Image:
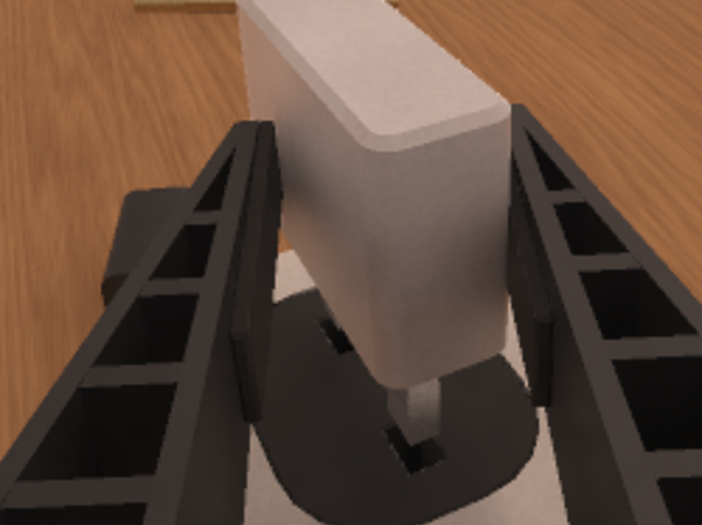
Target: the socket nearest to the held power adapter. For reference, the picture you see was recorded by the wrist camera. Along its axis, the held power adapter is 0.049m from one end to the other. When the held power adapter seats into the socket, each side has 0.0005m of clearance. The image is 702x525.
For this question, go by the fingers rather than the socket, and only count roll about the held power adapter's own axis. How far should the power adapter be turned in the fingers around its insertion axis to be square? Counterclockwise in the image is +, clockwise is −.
-23°

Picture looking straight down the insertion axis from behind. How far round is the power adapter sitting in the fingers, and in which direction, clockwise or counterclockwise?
23° counterclockwise

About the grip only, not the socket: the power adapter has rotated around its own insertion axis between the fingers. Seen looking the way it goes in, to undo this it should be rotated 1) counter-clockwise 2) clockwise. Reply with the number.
2
